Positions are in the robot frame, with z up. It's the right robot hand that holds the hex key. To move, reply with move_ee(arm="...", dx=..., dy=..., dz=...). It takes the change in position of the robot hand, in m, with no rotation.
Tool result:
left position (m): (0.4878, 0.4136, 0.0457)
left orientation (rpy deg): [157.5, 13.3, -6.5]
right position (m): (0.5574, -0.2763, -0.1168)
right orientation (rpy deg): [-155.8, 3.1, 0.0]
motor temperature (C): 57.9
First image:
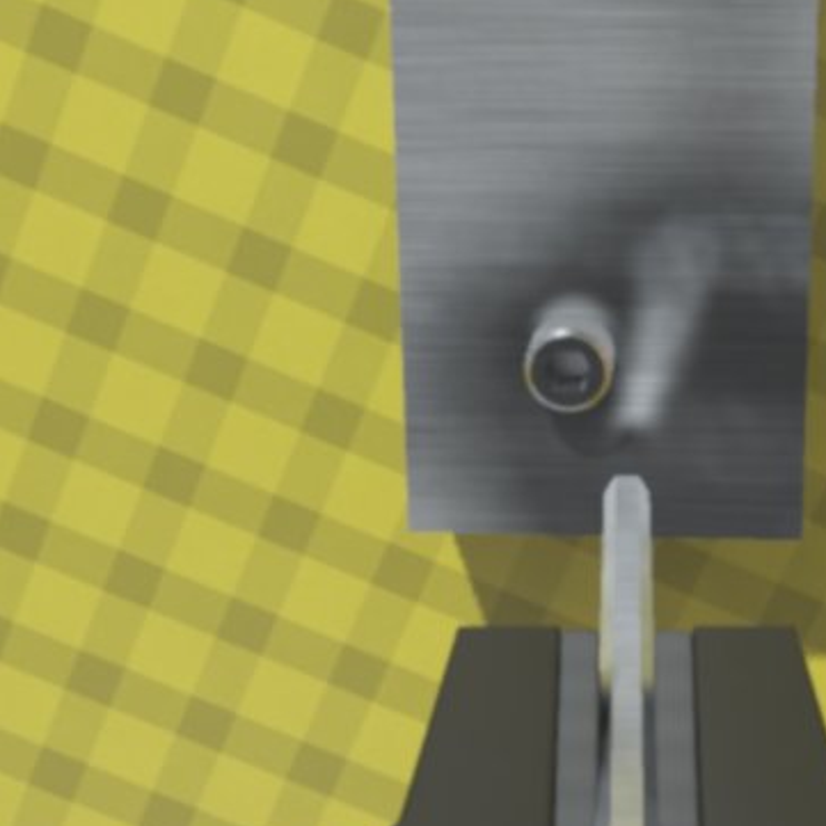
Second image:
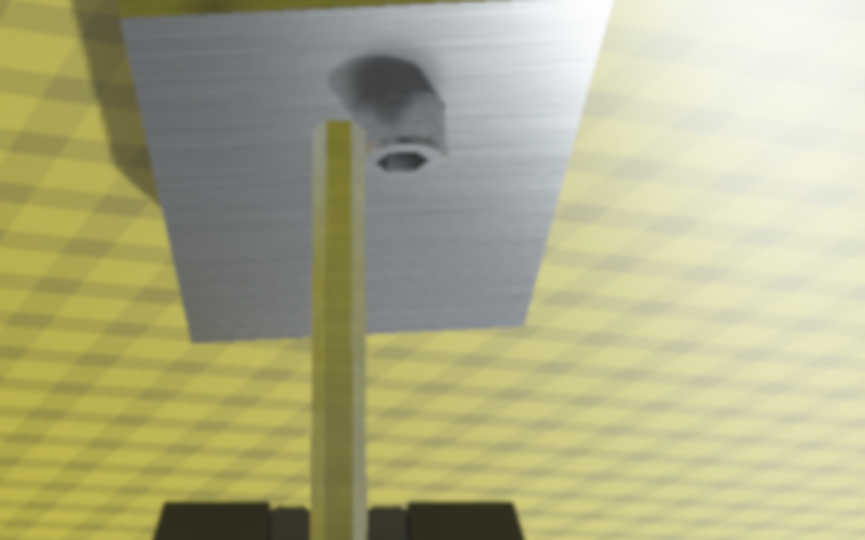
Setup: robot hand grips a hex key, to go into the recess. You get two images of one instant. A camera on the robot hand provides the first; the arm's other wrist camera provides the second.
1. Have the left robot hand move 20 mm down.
move_ee(arm="left", dx=0.0000, dy=0.0000, dz=-0.0200)
